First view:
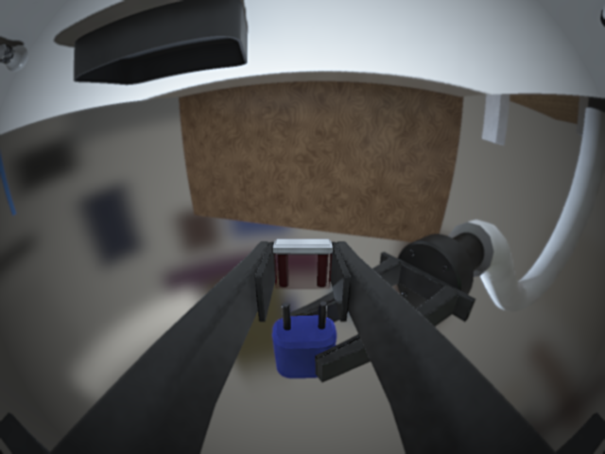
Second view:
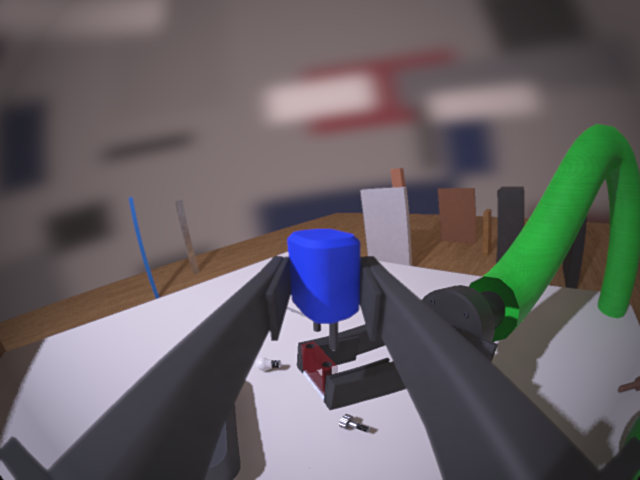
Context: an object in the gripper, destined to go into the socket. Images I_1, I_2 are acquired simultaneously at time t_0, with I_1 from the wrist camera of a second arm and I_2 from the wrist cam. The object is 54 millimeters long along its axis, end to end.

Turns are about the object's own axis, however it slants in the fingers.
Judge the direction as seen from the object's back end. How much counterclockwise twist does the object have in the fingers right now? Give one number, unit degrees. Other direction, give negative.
+26
